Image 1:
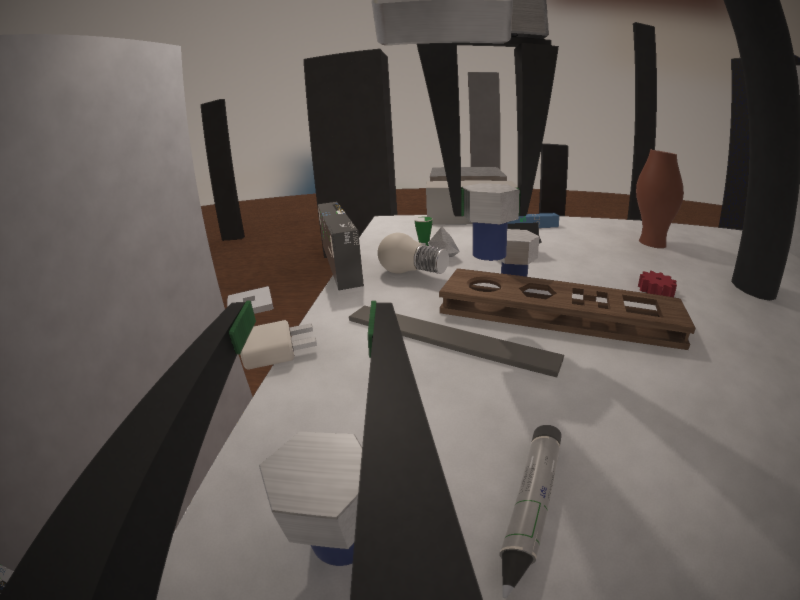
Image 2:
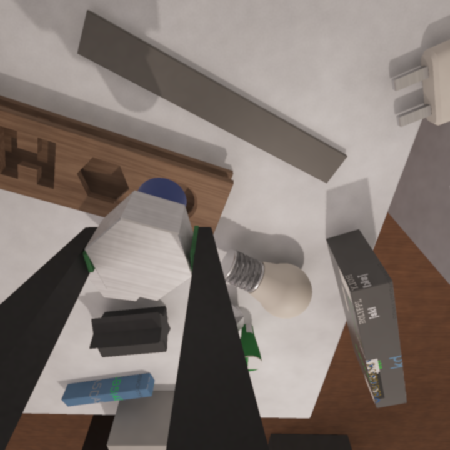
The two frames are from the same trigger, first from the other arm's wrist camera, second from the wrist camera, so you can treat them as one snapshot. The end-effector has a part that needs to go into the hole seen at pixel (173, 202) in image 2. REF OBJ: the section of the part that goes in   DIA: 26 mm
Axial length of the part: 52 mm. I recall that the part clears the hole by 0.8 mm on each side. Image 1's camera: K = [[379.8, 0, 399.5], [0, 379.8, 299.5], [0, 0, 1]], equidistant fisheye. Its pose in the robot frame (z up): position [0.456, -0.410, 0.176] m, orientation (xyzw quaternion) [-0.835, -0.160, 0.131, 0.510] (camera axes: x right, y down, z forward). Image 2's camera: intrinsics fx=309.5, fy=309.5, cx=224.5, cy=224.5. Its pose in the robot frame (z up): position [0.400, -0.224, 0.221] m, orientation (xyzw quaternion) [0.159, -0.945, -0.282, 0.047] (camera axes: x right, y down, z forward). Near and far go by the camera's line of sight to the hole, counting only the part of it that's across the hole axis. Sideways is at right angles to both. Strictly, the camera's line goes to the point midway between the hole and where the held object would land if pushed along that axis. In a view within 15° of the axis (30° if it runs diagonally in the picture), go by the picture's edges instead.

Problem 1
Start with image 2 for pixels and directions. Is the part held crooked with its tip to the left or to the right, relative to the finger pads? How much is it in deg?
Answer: Left, 1°
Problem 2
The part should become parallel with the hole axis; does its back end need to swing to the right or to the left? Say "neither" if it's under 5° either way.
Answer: neither
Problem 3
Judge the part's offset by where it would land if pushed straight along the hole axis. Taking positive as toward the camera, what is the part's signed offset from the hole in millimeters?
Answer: +18.4 mm
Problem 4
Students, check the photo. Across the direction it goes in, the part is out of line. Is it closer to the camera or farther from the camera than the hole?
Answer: Closer
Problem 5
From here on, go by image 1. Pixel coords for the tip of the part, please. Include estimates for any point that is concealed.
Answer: [489, 254]
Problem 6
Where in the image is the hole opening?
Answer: [485, 283]
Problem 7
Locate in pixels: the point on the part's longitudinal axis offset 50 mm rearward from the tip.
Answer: [490, 190]
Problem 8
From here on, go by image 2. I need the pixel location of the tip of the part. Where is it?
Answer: [161, 200]
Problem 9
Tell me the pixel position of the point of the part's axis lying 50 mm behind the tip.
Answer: [141, 261]
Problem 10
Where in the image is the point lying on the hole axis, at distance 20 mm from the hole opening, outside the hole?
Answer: [168, 218]
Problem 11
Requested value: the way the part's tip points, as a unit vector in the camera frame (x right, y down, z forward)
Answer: [-0.01, -0.55, 0.84]
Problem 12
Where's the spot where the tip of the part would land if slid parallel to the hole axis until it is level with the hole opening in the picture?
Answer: [171, 174]
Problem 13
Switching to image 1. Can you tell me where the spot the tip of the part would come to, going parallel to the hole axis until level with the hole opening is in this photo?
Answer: [487, 294]
